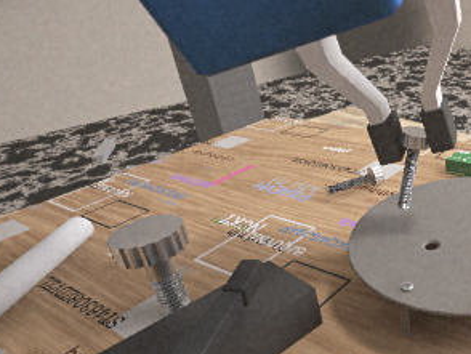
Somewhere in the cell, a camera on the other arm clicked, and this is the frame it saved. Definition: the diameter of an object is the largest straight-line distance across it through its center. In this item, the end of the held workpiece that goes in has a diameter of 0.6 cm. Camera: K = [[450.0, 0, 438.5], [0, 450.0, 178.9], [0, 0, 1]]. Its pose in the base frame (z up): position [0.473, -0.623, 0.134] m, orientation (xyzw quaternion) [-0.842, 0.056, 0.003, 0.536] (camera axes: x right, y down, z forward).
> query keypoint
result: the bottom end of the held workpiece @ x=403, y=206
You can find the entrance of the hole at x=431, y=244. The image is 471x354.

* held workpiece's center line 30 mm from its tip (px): x=413, y=149
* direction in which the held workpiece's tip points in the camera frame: [-0.19, 0.89, 0.42]
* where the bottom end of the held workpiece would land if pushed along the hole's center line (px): x=404, y=222

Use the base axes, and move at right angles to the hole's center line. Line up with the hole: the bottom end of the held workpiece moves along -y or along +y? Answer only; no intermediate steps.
-y

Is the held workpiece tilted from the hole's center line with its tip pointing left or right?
left

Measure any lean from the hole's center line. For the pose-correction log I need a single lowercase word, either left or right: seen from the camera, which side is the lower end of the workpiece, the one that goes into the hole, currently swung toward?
left

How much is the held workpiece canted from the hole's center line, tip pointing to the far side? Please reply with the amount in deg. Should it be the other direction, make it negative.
+1.6

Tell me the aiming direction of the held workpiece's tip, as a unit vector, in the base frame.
[-0.26, 0.03, -0.97]

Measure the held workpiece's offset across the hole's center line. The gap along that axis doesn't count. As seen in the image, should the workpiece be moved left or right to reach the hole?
Right

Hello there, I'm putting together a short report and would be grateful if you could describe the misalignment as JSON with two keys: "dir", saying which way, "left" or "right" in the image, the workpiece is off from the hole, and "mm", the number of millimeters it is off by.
{"dir": "left", "mm": 11.2}

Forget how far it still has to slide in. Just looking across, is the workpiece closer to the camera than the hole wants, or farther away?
farther away

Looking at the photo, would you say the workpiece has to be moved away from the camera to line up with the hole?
No

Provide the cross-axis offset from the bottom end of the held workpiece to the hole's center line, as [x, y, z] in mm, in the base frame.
[11.3, -22.2, 0.0]
